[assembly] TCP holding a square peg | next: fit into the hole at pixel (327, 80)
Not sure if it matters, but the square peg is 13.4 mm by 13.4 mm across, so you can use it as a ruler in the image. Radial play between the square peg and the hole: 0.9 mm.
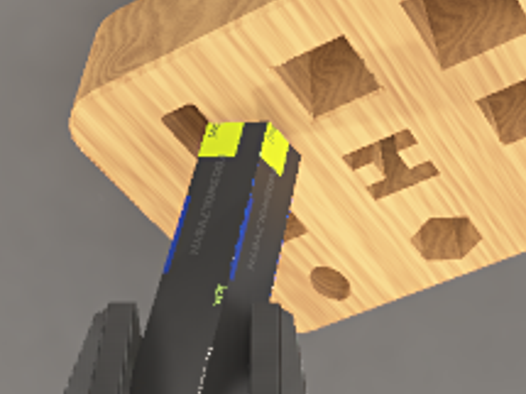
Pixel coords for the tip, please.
(255, 139)
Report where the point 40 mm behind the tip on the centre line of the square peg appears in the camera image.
(193, 374)
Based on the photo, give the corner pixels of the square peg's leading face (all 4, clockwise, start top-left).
(208, 123), (268, 121), (301, 155), (242, 156)
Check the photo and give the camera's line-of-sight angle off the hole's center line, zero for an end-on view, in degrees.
41.4 degrees
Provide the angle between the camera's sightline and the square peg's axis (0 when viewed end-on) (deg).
66.6 degrees
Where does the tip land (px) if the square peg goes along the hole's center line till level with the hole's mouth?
(255, 115)
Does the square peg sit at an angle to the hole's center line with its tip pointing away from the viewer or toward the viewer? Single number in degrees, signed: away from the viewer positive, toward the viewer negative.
-19.8
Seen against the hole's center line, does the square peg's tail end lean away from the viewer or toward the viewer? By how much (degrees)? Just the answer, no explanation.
Away, 19.8 degrees
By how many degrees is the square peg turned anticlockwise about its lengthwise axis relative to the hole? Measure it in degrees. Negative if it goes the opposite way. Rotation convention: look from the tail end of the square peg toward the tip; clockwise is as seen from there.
-5.2
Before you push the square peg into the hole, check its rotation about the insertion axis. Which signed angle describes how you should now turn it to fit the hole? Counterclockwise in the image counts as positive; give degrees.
+5.2°
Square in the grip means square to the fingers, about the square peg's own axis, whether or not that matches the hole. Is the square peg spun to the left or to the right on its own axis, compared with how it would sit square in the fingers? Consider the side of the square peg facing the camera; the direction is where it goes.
Left
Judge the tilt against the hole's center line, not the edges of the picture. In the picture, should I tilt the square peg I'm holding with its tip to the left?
Yes
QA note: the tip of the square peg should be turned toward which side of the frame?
Left
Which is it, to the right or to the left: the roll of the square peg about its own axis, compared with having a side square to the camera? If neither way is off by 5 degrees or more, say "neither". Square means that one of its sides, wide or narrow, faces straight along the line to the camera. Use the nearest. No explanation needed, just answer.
Left
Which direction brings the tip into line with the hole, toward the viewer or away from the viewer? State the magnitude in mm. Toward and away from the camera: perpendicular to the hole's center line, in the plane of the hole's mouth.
Toward, 8.5 mm
